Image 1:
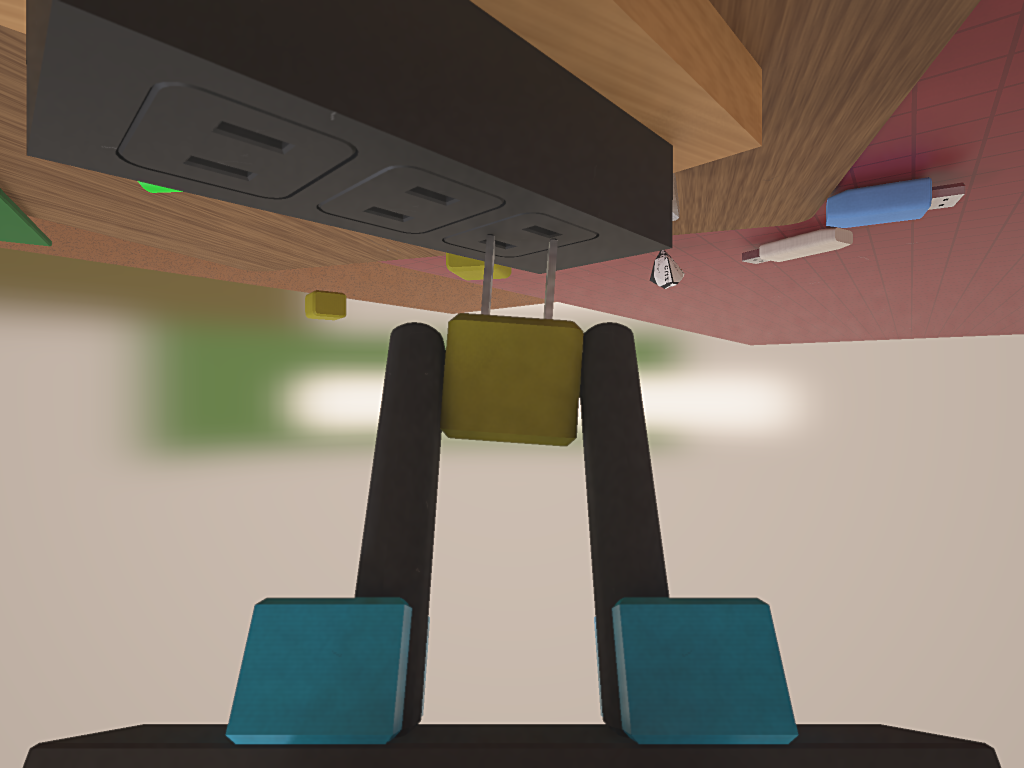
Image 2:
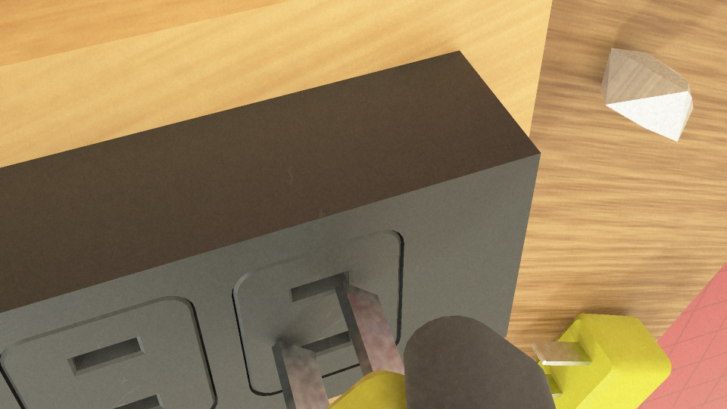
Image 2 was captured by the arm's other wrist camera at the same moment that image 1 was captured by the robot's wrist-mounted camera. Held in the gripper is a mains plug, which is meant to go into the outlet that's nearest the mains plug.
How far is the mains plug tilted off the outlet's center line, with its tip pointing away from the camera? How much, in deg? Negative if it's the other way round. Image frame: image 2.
1.3
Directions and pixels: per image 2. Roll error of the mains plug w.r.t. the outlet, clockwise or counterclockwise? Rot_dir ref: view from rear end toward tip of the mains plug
clockwise
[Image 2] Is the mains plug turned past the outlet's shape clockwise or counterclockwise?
clockwise
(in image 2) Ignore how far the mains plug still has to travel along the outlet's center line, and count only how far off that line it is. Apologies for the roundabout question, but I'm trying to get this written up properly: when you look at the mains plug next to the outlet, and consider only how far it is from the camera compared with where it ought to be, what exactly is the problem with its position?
It's too close to the camera
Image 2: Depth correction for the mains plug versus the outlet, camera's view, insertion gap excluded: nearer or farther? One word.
farther
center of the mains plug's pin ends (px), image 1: [522, 241]
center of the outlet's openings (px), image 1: [519, 238]
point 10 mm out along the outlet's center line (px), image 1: [519, 286]
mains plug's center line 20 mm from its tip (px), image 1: [515, 337]
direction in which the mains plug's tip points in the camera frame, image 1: [0.07, -1.00, 0.07]
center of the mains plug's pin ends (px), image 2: [323, 319]
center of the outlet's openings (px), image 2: [323, 318]
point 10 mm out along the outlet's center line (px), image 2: [351, 379]
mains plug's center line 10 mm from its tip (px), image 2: [343, 383]
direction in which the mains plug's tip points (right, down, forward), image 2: [-0.27, -0.69, 0.67]
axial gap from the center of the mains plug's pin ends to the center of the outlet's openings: 1 mm
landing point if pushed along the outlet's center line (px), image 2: [321, 314]
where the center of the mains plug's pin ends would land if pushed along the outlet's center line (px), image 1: [522, 237]
